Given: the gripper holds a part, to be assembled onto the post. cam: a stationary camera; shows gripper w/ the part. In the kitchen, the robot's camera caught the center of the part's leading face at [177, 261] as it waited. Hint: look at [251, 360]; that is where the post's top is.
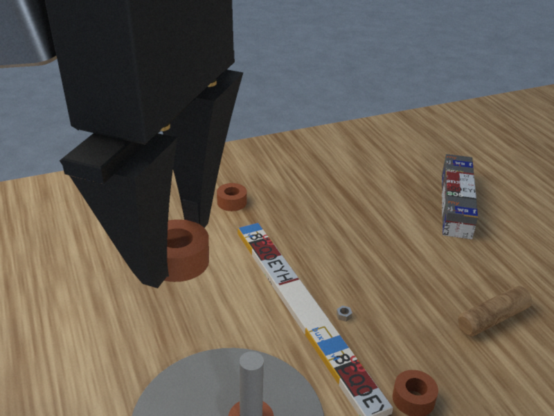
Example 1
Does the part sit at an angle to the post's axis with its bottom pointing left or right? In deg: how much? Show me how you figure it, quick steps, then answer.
Bottom at [177, 261]
10 mm back along its center line: [176, 242]
If it were straight, that would be at [175, 242]
The difference has a component of 0.6 px right
At about 2.52 px/mm, that's 0.6 / 2.52 = 0.2 mm
Its back end leans asin(0.2 / 10) = 1° that way, so its bottom points left
Final answer: left, 1 degree
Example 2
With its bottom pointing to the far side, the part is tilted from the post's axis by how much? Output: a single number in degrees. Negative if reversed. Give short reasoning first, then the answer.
Bottom at [177, 261]
10 mm back along its center line: [176, 242]
If it were straight, that would be at [175, 242]
The difference has a component of 0.3 px to the far side
At about 1.56 px/mm, that's 0.3 / 1.56 = 0.2 mm
Its back end leans asin(0.2 / 10) = 1° that way, so its bottom points to the near side
Final answer: -1
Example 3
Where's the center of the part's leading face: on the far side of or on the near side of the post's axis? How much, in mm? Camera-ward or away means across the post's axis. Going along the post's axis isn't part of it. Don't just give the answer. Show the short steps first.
Bottom at [177, 261], post at [251, 360]
Gap along the axis ≈ 87.0 mm
Pushed straight on, it lands at [188, 398]
Its miss has a component of 33.9 px to the near side
Scale that way ≈ 1.58 px/mm
Offset = 33.9 / 1.58 = 21.5 mm
Final answer: near side, 21.5 mm
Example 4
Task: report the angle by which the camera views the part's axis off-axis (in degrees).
51 degrees
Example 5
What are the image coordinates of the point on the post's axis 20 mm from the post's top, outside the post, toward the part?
[251, 333]
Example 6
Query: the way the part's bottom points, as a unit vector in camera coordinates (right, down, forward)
[-0.05, 0.83, 0.56]
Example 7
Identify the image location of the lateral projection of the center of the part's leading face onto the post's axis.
[252, 227]
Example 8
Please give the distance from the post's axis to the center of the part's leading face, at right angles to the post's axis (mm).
38.8 mm
